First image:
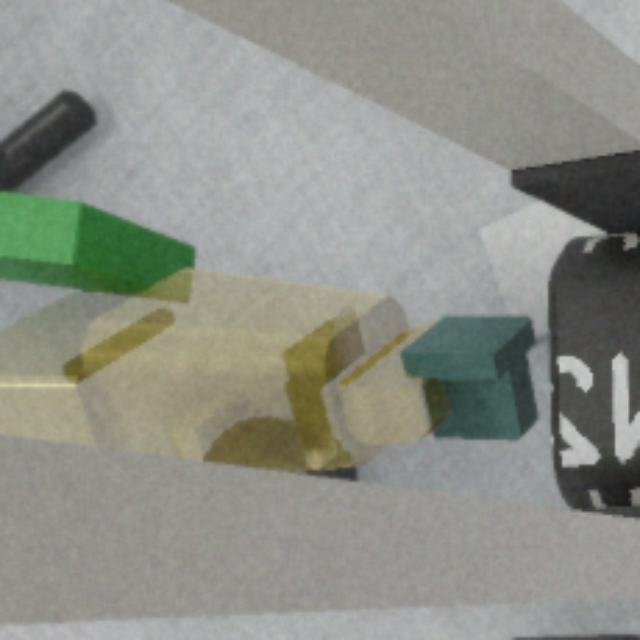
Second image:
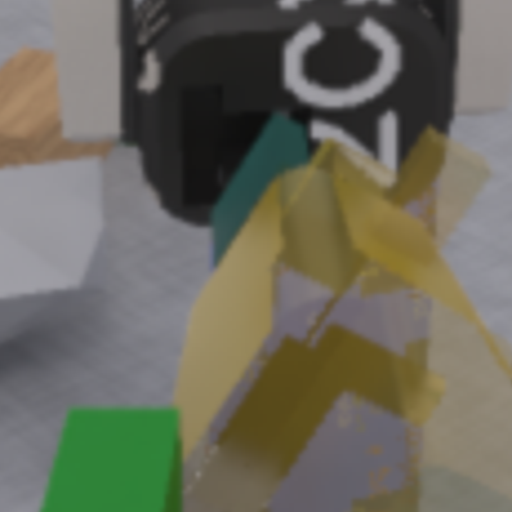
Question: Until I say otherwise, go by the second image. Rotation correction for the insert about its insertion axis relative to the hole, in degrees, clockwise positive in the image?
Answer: -32

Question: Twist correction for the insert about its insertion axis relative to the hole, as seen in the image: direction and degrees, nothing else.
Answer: counterclockwise 32°

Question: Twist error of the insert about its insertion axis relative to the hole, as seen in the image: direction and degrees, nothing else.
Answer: clockwise 32°

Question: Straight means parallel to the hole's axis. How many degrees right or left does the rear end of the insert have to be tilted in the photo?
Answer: 4° right.

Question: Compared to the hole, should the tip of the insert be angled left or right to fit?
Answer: Left.

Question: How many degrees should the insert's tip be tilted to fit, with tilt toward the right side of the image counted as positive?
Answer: -4°

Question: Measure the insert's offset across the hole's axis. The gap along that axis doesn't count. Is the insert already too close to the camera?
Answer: No

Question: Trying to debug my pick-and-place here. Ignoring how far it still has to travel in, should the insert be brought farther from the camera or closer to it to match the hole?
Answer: Closer

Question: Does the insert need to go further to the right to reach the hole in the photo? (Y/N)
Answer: N
